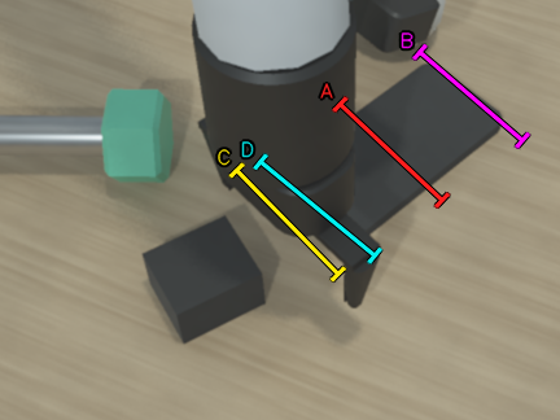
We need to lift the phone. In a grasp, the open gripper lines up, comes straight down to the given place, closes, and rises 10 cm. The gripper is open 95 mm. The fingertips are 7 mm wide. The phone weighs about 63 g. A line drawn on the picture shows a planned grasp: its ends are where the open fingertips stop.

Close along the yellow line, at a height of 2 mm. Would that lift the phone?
No
